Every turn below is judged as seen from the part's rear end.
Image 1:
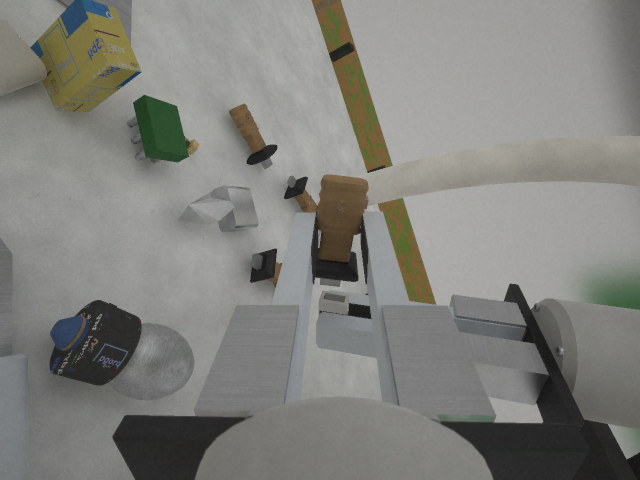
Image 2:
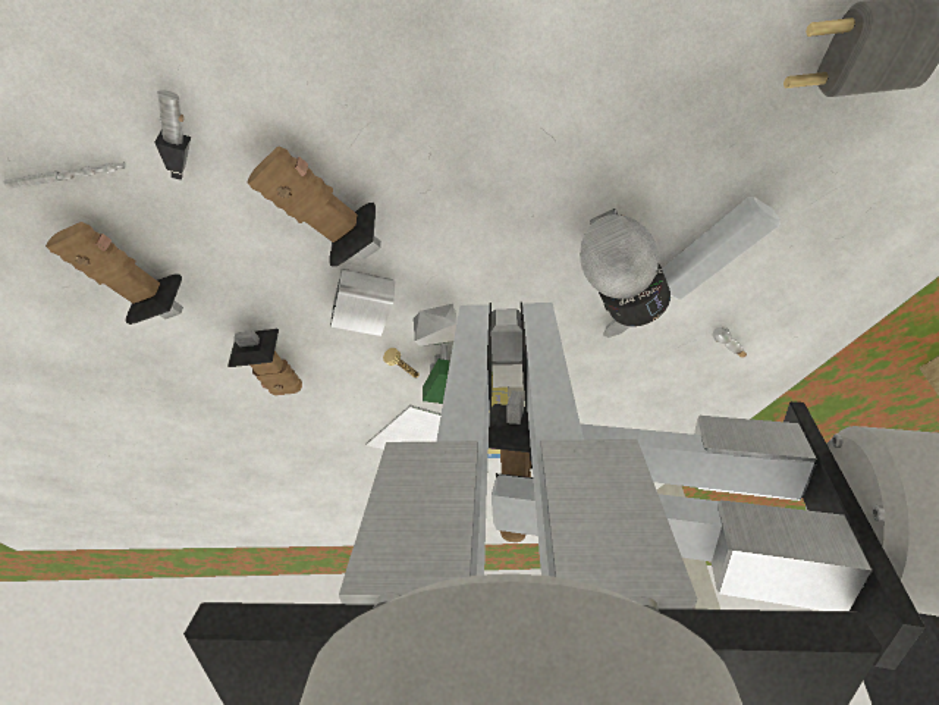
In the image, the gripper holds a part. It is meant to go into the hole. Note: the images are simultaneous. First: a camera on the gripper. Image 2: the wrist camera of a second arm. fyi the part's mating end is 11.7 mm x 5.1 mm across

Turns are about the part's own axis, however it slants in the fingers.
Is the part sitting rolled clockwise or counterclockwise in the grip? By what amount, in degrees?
0 degrees
